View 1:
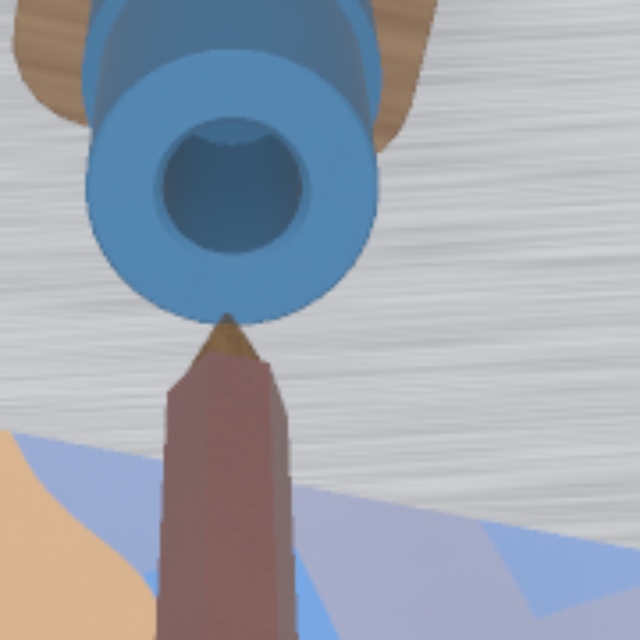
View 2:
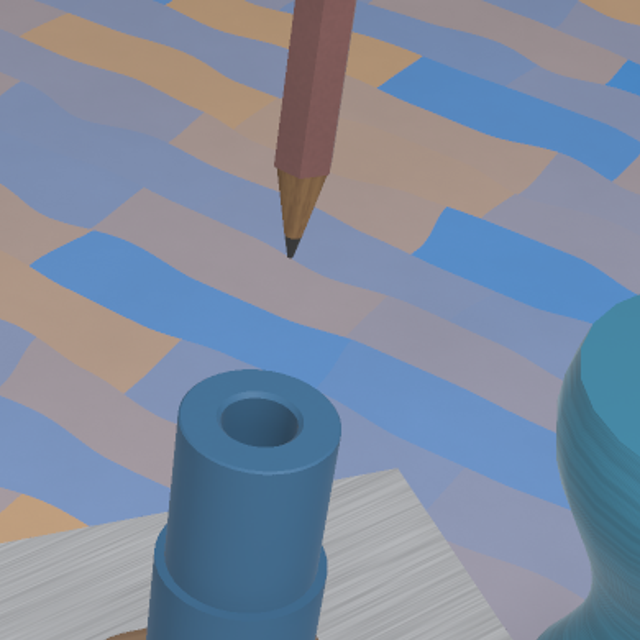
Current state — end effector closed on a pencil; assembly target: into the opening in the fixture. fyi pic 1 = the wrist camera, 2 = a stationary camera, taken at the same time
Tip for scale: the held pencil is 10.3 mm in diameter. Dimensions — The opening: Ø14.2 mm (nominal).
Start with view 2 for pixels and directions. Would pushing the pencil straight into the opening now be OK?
Yes. It's lined up and straight, so slide it straight in.
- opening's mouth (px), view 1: [232, 192]
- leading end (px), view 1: [227, 318]
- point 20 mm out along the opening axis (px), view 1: [232, 266]
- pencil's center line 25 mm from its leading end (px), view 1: [227, 439]
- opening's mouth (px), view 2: [260, 418]
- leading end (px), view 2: [290, 256]
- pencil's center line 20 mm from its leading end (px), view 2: [304, 152]
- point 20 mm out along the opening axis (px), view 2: [272, 329]
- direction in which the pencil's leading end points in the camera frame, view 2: [-0.07, 0.74, 0.66]
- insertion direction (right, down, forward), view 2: [-0.07, 0.74, 0.66]
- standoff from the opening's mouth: 36.1 mm
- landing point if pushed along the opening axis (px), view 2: [266, 422]
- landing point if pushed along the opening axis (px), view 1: [227, 177]
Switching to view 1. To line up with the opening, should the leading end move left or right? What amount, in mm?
0.5 mm right
